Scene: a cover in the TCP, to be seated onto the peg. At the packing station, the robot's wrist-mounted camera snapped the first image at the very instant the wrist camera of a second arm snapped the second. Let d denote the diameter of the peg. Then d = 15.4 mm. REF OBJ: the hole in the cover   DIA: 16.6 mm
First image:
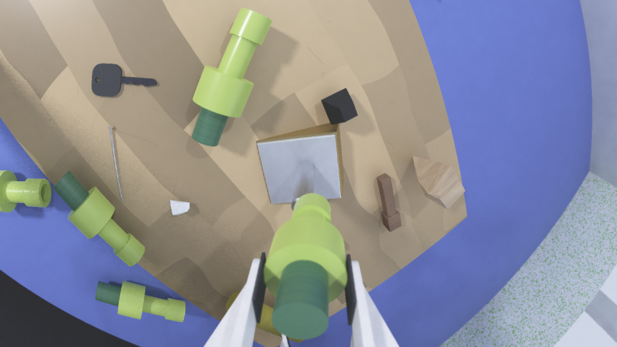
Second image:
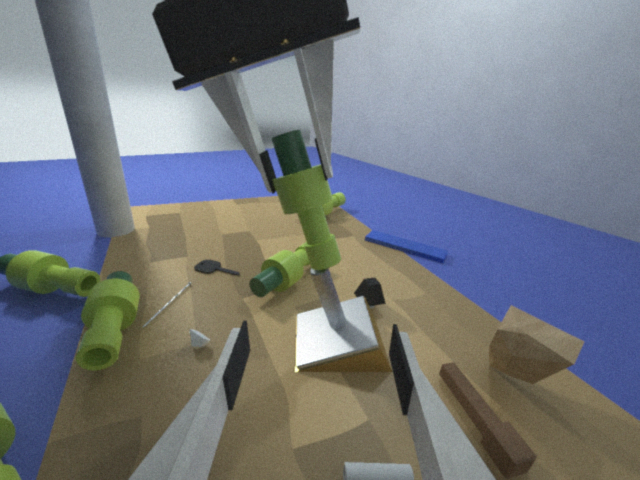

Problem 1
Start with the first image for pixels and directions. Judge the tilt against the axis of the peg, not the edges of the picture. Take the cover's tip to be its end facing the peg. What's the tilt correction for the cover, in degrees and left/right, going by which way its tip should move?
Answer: 2° left
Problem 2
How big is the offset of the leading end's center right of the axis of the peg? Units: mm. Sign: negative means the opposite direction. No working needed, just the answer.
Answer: 7.2
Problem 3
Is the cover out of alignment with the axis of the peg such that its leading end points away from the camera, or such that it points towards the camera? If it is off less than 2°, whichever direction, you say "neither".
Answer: away
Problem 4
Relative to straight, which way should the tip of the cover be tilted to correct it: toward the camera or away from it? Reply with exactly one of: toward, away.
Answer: toward
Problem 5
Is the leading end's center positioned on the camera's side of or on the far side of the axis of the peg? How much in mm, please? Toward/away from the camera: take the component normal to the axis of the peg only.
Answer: 1.1 mm to the camera's side
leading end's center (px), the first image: [312, 209]
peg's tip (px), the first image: [302, 207]
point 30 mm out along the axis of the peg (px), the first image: [299, 236]
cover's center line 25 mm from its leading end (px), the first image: [310, 227]
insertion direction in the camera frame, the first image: [0.04, -0.50, 0.87]
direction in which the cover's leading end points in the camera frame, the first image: [0.06, -0.32, 0.94]
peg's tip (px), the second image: [318, 268]
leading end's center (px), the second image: [326, 263]
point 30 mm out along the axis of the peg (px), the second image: [307, 236]
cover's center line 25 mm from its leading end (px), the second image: [317, 233]
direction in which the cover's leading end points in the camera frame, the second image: [0.29, 0.92, 0.25]
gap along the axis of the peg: 3.3 mm
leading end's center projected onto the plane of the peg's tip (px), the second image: [327, 266]
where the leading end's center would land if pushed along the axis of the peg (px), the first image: [312, 207]
